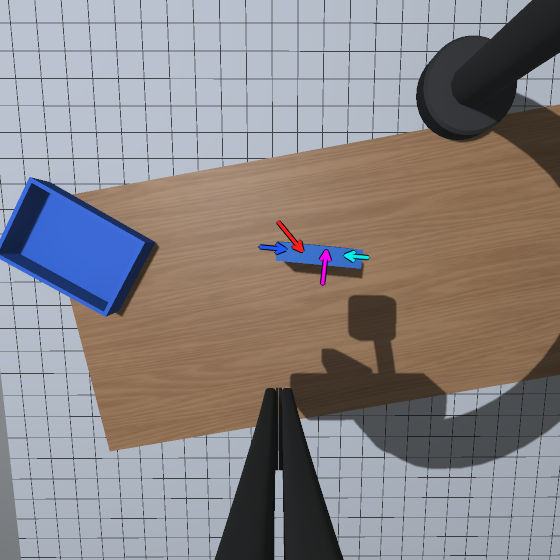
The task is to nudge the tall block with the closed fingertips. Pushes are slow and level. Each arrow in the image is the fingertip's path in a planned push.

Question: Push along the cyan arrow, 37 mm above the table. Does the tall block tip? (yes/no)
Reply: no
